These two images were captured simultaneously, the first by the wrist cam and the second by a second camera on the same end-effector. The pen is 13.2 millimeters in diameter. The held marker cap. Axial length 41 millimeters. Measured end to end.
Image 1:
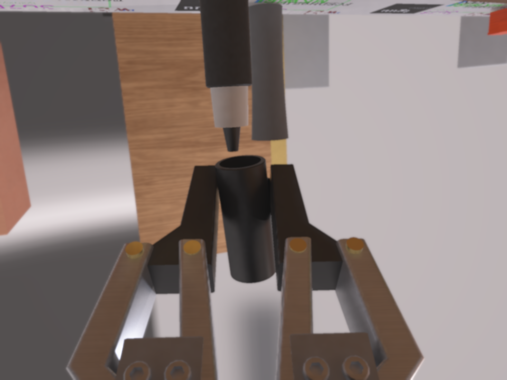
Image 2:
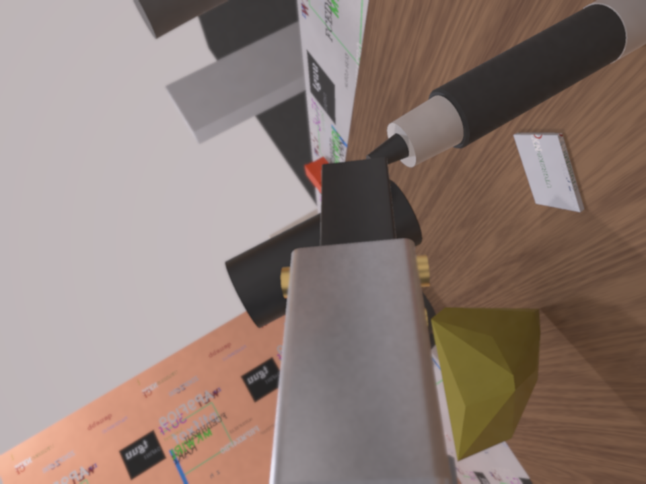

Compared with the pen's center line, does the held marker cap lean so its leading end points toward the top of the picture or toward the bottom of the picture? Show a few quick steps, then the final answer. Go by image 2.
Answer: Leading end at x=403, y=211
30 mm back along its center line: x=286, y=272
If it were straight, that would be at x=290, y=277
The difference has a component of 6.0 px toward the top of the picture
At about 4.53 px/mm, that's 6.0 / 4.53 = 1.3 mm
Its rear end leans asin(1.3 / 30) = 2° that way, so its leading end points toward the bottom of the picture
=> Down

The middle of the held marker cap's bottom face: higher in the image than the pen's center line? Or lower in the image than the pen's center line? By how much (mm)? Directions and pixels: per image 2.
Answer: 13.8 mm lower

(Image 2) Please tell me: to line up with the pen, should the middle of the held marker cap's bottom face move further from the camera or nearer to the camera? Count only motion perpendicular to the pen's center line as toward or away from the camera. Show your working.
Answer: Image 2: leading end at x=403, y=211, pen at x=370, y=162
Image 1: leading end at x=240, y=161, pen at x=233, y=151
Let g be the gap along the axis, d the offset away from image 2's camera, and s the offset downward in image 2
s ≈ 13.8 mm
In image 2 it looks -1.4 mm out along the axis: 0.95 g + 0.33 d - 0.02 s = -1.4
In image 1 it looks 2.1 mm across the axis (right is positive): 0.8 d + 0.6 s = 2.1
Solving: g = 1.5 mm, d = -7.7 mm
=> Further

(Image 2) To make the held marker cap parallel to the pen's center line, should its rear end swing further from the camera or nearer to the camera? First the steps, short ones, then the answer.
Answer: If it were straight, the held marker cap would be seen about 70° from end-on
It's seen about 77° from end-on
Its rear end leans 77 - 70 = 7° further from the camera, so its leading end points nearer to the camera
=> Nearer
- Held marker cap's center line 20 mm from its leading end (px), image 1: x=246, y=217
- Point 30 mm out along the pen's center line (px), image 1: x=237, y=229
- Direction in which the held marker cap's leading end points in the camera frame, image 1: [-0.11, -0.94, -0.34]
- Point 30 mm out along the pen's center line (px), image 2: x=262, y=223
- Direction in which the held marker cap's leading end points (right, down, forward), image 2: [0.89, -0.46, 0.06]
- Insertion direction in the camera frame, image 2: [0.85, -0.49, 0.17]
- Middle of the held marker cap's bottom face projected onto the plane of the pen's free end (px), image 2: x=409, y=208
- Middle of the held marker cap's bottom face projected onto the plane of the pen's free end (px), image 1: x=239, y=157

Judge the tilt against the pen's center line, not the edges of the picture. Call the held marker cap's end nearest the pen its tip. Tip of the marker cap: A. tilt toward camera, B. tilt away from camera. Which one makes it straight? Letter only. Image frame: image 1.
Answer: B

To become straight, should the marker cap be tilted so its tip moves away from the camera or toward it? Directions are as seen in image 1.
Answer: It should be tilted so its tip moves away from the camera.

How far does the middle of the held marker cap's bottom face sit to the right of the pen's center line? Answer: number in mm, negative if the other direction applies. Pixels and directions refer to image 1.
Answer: 2.2

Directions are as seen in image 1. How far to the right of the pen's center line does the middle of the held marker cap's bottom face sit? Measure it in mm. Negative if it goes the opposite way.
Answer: 2.2
